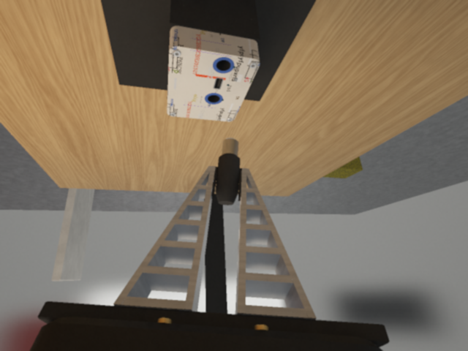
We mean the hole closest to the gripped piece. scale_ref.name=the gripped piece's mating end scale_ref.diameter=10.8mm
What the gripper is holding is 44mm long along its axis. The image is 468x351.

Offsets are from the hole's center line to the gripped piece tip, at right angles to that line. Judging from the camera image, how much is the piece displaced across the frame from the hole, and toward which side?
2 mm toward the right

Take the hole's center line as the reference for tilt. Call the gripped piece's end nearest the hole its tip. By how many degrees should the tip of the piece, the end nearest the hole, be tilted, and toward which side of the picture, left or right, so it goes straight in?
7° to the left

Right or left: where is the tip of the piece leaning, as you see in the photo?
right
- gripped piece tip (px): (230, 140)
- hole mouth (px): (223, 65)
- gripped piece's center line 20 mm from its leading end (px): (228, 167)
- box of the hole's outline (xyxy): [216, 59, 230, 70]
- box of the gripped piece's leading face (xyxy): [225, 137, 236, 143]
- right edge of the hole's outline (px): (230, 65)
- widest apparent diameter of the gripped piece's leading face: 11 px
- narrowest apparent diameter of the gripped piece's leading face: 5 px
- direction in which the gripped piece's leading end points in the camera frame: [0.06, -0.92, 0.39]
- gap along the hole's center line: 66 mm
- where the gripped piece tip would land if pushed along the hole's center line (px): (226, 65)
